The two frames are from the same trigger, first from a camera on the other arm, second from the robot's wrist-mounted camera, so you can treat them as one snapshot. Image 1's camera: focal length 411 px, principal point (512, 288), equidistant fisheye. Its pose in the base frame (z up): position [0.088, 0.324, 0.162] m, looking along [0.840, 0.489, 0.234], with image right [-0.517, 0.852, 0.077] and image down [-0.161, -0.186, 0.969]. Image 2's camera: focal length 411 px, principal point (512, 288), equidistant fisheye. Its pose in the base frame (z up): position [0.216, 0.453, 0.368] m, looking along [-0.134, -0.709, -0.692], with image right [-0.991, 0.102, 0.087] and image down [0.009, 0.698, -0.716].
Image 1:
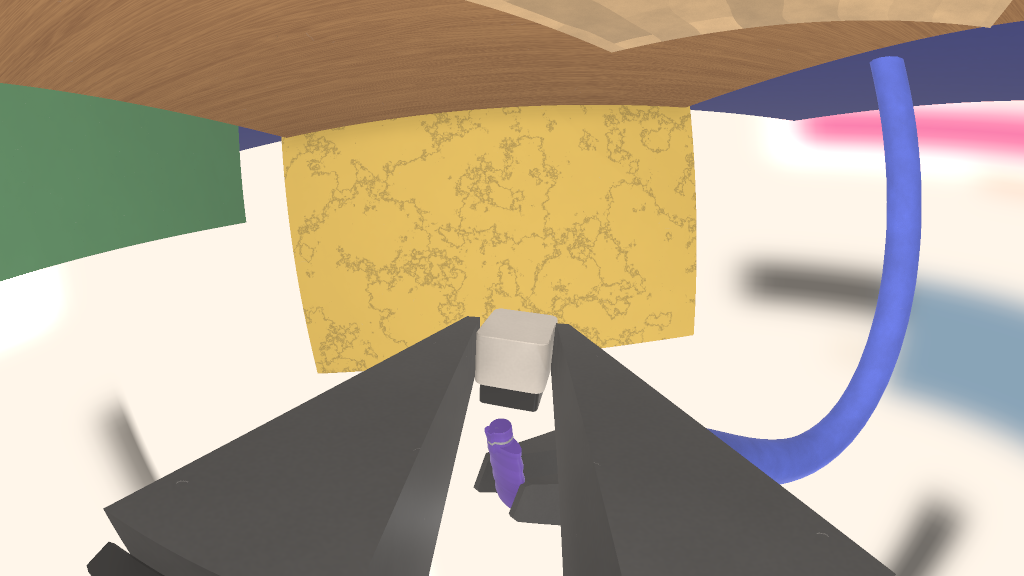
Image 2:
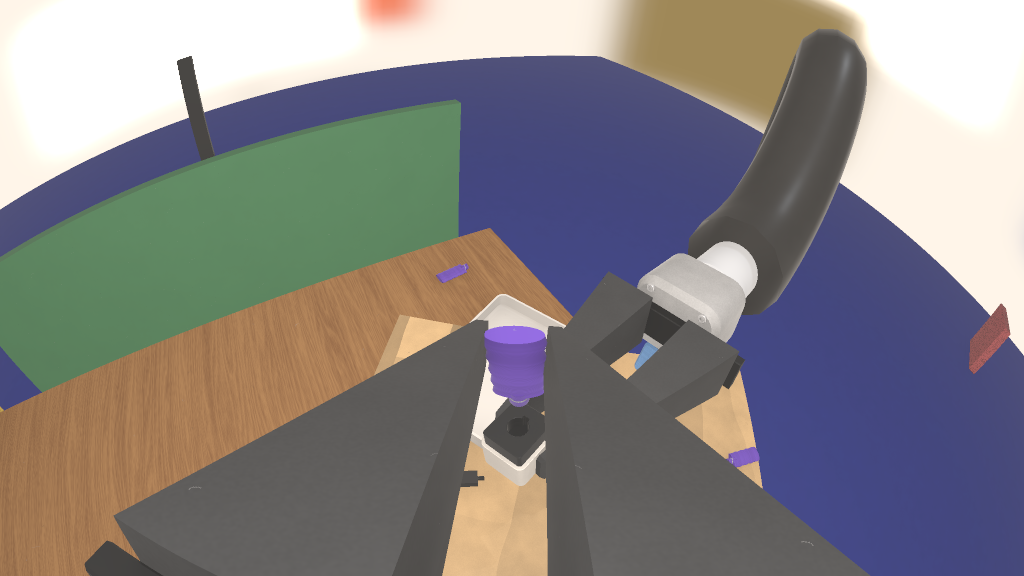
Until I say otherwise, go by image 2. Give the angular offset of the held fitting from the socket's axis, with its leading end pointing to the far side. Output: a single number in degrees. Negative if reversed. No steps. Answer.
+11

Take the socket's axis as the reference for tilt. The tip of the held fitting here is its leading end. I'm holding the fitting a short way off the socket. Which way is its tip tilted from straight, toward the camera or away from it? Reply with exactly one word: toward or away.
away

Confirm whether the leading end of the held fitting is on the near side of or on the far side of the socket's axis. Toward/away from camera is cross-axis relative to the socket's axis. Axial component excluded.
Far side

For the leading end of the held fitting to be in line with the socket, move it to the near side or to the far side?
Near side

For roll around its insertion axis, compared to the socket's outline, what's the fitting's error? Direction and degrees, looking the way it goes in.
Counterclockwise 36°
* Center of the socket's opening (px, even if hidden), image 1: (514, 391)
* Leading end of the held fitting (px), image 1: (500, 425)
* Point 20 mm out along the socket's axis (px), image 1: (511, 438)
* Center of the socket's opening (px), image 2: (517, 426)
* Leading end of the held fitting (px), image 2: (519, 397)
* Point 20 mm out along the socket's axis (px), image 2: (515, 397)
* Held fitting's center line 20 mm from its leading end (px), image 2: (517, 373)
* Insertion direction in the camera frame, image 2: [0.05, 0.76, 0.64]
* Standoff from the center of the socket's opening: 11.3 mm
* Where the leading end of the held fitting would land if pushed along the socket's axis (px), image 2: (520, 413)
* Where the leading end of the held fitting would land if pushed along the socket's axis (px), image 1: (501, 397)

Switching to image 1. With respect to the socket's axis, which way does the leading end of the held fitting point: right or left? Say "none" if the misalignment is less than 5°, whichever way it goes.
Left

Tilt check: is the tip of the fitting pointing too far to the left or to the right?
left
